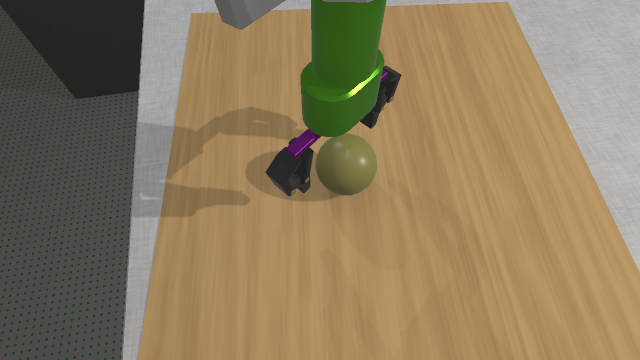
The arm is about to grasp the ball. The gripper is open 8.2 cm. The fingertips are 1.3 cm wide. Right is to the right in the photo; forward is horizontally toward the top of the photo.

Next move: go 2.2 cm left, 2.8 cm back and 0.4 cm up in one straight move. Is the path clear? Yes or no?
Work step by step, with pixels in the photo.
Path of the gripper's tip: [336, 152] to [310, 177]
Height above the table: 3.5 cm to 3.9 cm
After 1.6 cm, a finger hits the ball at [361, 138].
Answer: No
